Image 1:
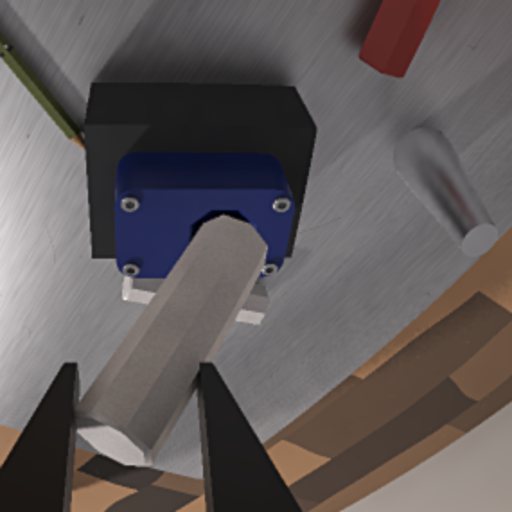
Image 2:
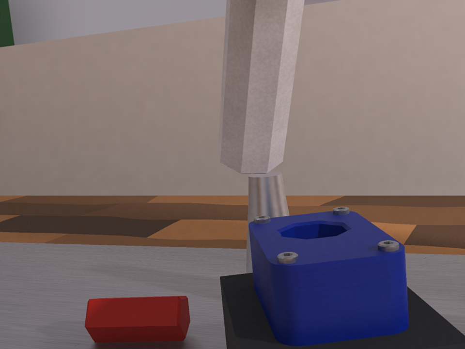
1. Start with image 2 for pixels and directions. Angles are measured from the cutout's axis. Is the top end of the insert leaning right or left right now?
Right

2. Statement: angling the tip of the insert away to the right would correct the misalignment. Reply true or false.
true

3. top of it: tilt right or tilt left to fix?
left

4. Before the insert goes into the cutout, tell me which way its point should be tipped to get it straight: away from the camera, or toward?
Toward

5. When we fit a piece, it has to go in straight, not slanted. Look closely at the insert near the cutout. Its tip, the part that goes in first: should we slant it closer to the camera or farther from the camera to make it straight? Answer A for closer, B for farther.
A

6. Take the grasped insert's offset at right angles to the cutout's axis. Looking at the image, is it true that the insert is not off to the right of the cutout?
Yes

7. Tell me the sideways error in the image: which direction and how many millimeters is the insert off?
Left, 20 mm

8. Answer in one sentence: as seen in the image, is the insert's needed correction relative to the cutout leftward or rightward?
Its needed correction is rightward.

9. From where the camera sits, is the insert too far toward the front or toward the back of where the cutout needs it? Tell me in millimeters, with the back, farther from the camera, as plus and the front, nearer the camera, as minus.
-4 mm
